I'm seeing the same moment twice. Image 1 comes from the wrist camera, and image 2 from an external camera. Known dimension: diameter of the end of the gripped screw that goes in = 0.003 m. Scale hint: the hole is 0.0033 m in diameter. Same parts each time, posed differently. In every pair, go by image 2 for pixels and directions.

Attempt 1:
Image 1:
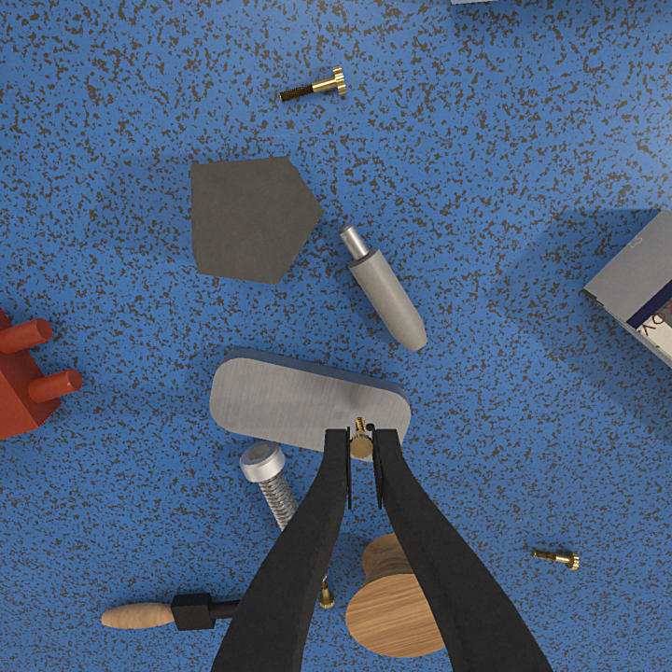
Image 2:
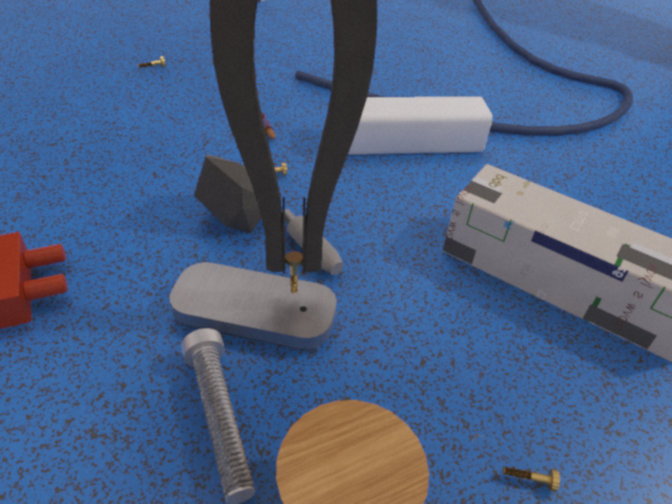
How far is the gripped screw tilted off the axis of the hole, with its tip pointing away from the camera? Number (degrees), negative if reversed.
-7
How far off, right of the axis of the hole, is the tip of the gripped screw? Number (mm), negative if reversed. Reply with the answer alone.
-4
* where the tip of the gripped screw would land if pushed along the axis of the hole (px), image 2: [294, 298]

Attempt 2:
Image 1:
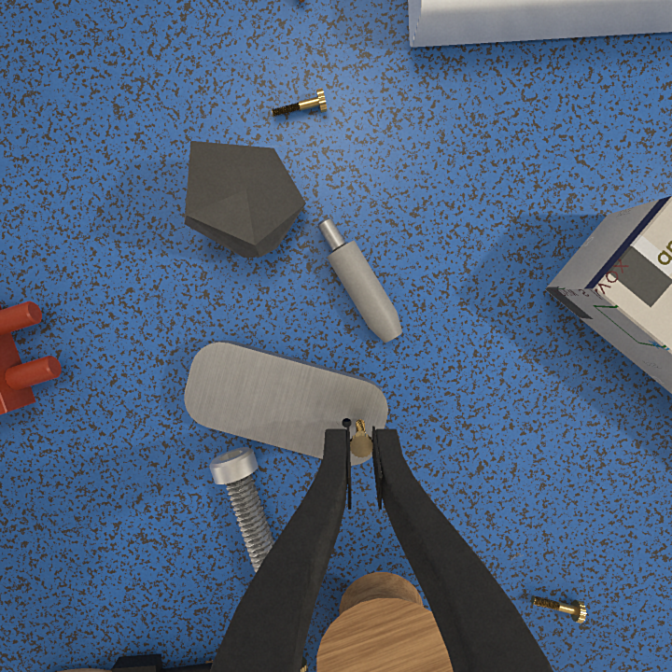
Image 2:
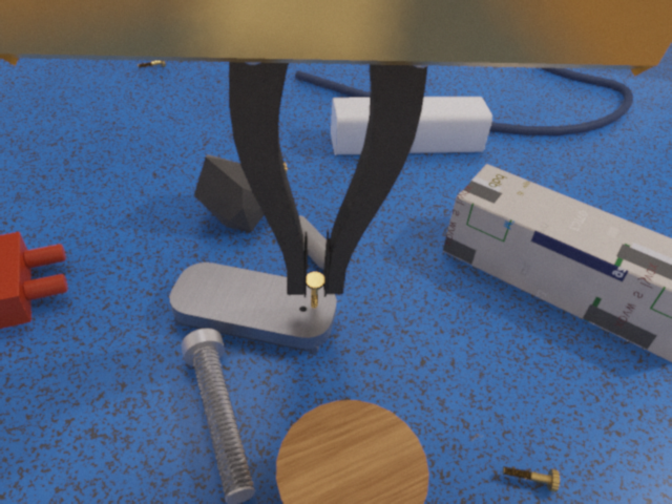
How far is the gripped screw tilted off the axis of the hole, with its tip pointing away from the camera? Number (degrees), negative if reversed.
7
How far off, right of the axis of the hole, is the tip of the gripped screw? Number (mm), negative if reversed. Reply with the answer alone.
4
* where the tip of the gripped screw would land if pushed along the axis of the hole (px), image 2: [314, 308]

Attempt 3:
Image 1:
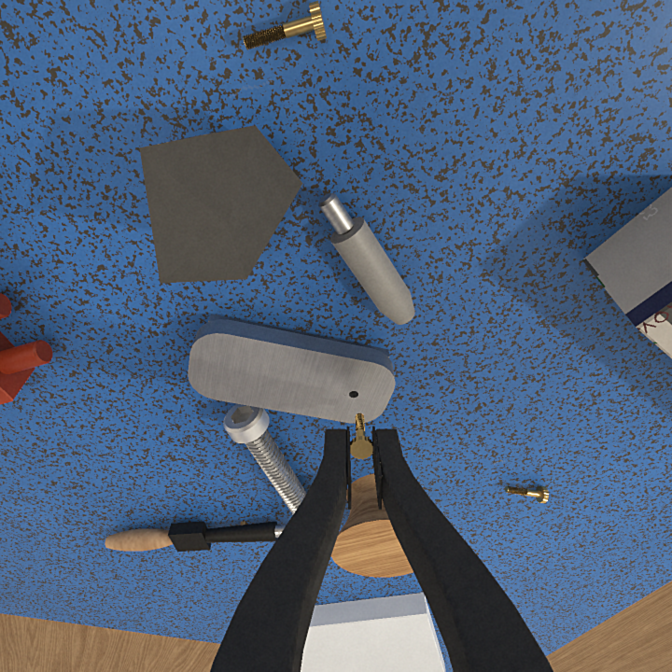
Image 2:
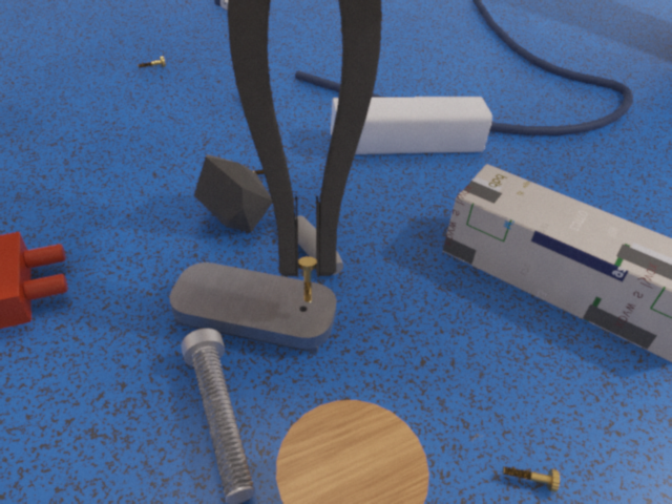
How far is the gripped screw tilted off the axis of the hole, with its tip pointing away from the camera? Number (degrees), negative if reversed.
-15
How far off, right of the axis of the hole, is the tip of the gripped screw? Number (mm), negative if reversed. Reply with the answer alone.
2
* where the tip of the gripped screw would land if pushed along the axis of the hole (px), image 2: [307, 313]

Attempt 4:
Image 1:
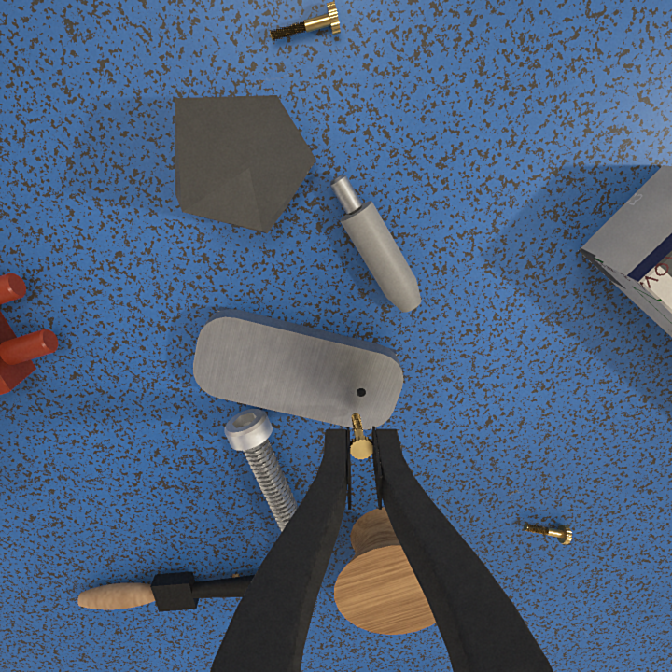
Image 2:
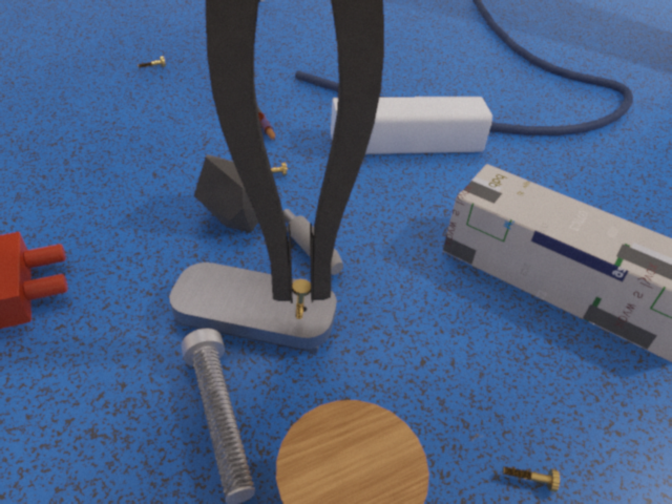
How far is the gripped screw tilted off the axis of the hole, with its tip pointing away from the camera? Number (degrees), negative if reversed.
0
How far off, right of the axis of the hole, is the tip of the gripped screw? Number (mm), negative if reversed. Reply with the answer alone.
-2
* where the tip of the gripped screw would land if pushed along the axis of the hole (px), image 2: [298, 322]
